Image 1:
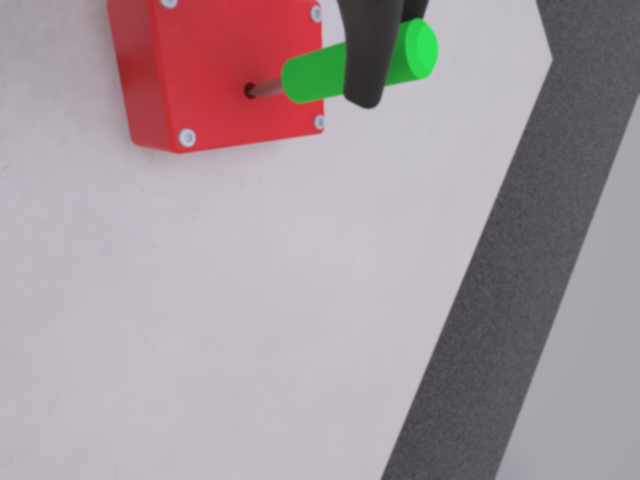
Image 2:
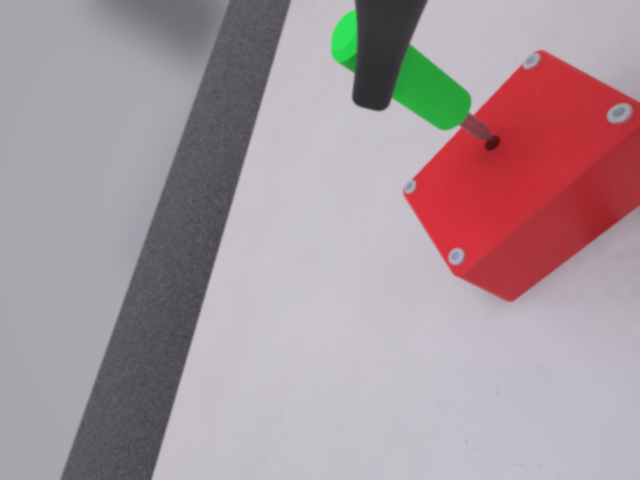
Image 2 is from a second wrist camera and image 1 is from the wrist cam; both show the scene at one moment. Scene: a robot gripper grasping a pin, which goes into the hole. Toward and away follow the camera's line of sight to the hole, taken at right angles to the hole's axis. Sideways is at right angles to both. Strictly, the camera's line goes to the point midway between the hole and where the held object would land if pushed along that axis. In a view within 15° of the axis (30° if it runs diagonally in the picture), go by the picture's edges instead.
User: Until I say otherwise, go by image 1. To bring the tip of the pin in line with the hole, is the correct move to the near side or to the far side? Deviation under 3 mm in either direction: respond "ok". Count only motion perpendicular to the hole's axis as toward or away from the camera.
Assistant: ok
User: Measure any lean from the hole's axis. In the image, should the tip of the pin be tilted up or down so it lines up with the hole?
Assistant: up
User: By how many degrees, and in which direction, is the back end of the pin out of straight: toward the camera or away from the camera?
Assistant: 2.3°, away from the camera
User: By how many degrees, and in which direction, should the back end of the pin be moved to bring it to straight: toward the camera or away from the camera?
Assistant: 2.3°, toward the camera
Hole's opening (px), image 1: (250, 90)
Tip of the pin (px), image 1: (249, 93)
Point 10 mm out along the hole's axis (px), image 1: (266, 90)
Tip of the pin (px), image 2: (492, 139)
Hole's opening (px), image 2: (492, 143)
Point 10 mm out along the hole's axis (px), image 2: (476, 129)
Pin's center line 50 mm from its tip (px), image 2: (406, 76)
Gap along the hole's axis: 0.2 mm
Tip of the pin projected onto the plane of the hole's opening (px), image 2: (492, 140)
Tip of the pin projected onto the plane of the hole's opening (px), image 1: (248, 93)
